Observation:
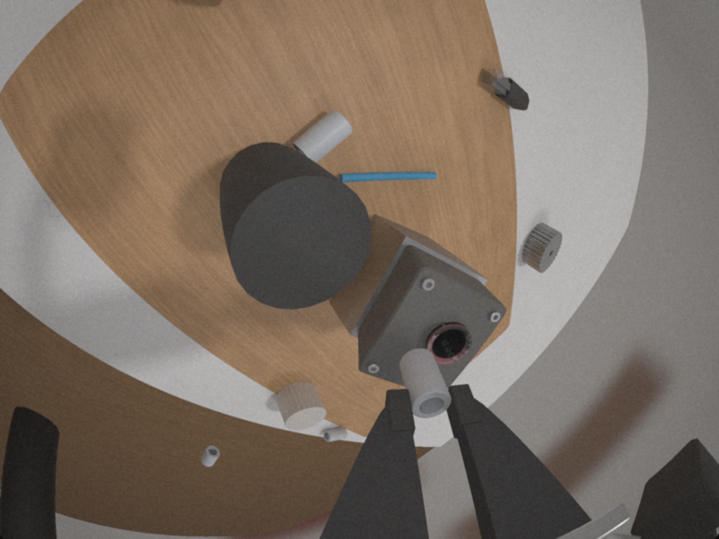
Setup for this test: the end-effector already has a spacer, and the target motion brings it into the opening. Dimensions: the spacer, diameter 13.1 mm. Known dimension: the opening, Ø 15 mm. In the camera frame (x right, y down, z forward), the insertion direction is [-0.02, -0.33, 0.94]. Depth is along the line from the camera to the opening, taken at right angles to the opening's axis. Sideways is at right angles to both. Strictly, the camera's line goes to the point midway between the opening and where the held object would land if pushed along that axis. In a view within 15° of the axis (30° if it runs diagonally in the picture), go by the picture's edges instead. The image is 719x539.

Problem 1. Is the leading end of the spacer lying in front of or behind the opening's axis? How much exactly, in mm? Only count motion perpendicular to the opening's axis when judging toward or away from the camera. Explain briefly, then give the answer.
Tip at [416, 362], opening at [449, 345]
Gap along the axis ≈ 9.4 mm
Pushed straight in, it lands at [412, 347]
Its miss has a component of 12.9 px toward the viewer
Scale that way ≈ 1.88 px/mm
Offset = 12.9 / 1.88 = 6.9 mm
So: In front, 6.9 mm
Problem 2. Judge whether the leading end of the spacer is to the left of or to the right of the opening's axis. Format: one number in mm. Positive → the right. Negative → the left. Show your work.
Tip at [416, 362], opening at [449, 345]
Gap along the axis ≈ 9.4 mm
Pushed straight in, it lands at [412, 347]
Its miss has a component of 35.5 px to the left
Scale that way ≈ 2.48 px/mm
Offset = 35.5 / 2.48 = 14.3 mm
So: -14.3
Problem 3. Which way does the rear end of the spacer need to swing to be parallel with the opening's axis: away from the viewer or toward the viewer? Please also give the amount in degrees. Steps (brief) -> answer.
Tip at [416, 362]
20 mm back along its center line: [430, 401]
If it were straight, that would be at [428, 401]
The difference has a component of 1.1 px away from the viewer
At about 1.97 px/mm, that's 1.1 / 1.97 = 0.6 mm
Its rear end leans asin(0.6 / 20) = 2° that way, so its tip points toward the viewer
So: Toward, 2°
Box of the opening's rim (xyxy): [432, 330, 466, 360]
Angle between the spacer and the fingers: 4°
